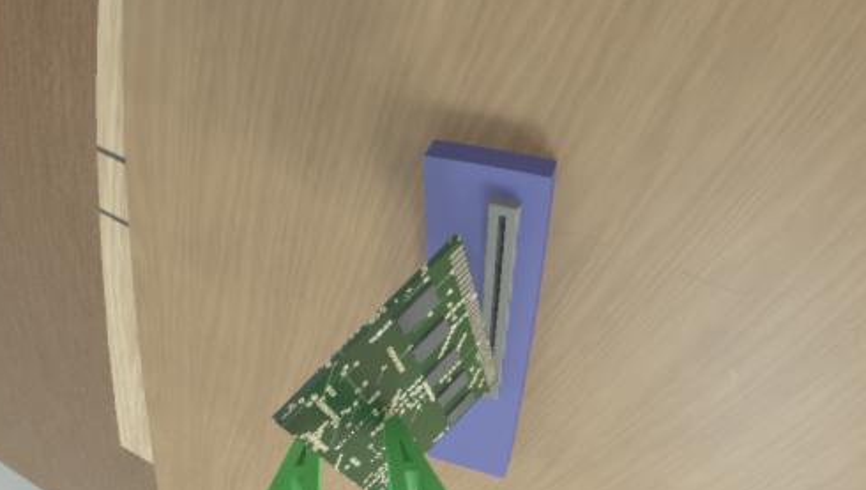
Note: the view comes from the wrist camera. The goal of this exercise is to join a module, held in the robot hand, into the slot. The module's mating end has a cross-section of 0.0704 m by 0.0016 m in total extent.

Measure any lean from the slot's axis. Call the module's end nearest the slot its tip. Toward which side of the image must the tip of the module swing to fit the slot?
Left
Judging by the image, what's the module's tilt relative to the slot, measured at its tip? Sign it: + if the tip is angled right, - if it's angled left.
22°
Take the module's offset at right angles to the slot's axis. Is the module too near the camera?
Yes
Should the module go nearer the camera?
No
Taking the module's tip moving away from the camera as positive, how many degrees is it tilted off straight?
-27°
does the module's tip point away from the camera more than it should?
no
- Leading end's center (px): x=482, y=320
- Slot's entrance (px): x=494, y=315
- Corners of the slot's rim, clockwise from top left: x=498, y=218, x=505, y=220, x=489, y=390, x=483, y=389
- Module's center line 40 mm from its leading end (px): x=363, y=441
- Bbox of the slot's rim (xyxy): [483, 218, 505, 390]
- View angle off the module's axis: 74 degrees
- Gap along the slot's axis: 26.2 mm
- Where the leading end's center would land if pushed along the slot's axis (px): x=507, y=255
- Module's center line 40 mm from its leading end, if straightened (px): x=427, y=454
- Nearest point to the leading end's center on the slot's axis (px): x=469, y=380
